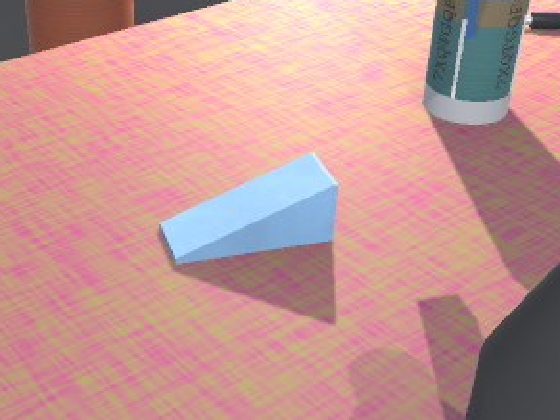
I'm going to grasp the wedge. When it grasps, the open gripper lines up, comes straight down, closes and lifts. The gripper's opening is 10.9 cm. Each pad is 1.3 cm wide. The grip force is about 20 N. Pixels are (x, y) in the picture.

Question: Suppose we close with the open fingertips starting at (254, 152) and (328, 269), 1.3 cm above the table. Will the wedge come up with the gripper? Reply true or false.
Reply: true
